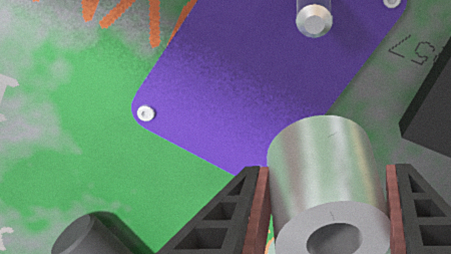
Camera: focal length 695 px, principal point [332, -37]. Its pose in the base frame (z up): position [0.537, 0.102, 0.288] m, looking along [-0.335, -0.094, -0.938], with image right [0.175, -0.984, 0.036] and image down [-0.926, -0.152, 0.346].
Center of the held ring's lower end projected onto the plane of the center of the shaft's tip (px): [315, 49]
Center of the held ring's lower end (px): [319, 153]
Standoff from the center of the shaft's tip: 44 mm
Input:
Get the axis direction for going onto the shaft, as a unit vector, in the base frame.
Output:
[0.00, 0.00, -1.00]
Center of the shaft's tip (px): [314, 24]
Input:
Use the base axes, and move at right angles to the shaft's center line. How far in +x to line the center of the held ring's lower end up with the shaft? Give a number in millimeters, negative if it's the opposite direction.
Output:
7
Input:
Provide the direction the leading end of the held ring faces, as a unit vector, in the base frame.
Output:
[0.16, 0.14, -0.98]
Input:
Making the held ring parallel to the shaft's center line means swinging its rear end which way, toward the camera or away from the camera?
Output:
Toward
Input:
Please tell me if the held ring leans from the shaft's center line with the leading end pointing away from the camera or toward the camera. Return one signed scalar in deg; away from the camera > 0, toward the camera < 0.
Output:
-11
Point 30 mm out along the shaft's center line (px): [316, 85]
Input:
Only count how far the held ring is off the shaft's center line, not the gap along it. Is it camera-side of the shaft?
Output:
No.
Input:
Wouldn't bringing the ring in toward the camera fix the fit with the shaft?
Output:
Yes
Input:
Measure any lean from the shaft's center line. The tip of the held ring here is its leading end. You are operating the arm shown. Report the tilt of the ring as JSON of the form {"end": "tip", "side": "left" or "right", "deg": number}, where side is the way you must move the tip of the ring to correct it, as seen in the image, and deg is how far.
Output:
{"end": "tip", "side": "right", "deg": 6}
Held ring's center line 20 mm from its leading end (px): [334, 240]
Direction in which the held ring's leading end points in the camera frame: [-0.15, -0.51, 0.85]
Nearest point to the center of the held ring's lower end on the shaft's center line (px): [317, 123]
